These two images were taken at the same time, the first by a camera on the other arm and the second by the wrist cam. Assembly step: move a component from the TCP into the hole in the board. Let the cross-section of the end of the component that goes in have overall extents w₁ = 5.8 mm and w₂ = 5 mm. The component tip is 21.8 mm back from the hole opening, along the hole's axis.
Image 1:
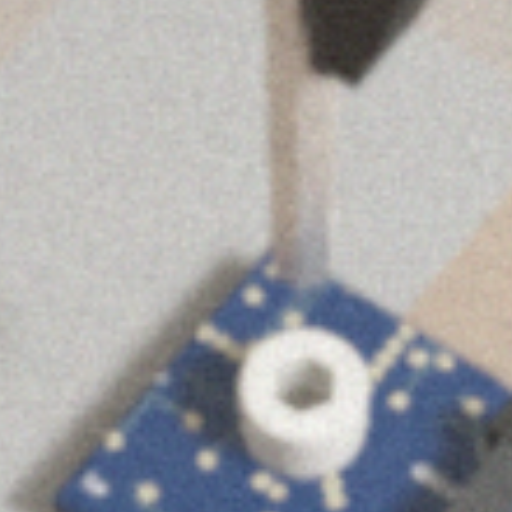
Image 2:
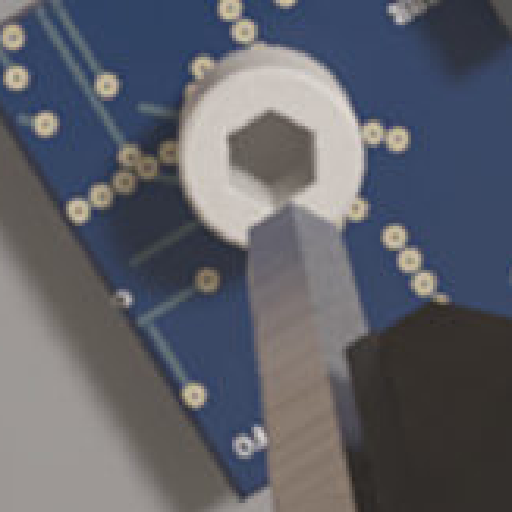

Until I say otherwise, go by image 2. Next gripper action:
It's lined up and straight, so push it straight in.
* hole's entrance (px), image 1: x=303, y=383
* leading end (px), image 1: x=302, y=264
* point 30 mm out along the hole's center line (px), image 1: x=302, y=208
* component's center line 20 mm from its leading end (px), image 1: x=302, y=127
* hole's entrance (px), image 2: x=271, y=160
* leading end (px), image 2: x=292, y=251
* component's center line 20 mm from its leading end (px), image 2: x=315, y=370
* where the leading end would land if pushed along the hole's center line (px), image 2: x=275, y=161
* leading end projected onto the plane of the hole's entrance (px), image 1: x=303, y=385
